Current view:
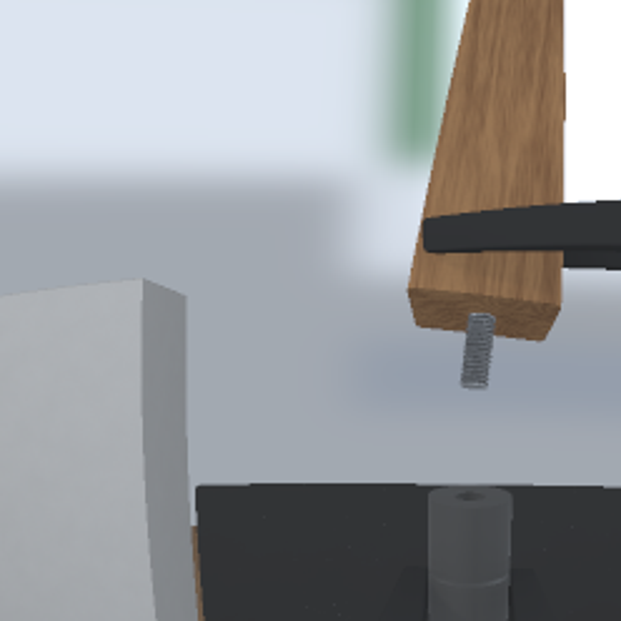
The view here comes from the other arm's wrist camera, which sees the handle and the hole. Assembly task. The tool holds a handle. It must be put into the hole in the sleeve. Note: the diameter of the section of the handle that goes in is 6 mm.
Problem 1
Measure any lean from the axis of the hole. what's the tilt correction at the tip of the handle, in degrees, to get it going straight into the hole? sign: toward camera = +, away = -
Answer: -17°

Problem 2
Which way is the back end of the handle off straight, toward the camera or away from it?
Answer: Away from the camera, by 17°.

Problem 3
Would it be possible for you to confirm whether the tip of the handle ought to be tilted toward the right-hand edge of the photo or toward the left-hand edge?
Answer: It ought to be tilted toward the right-hand edge.
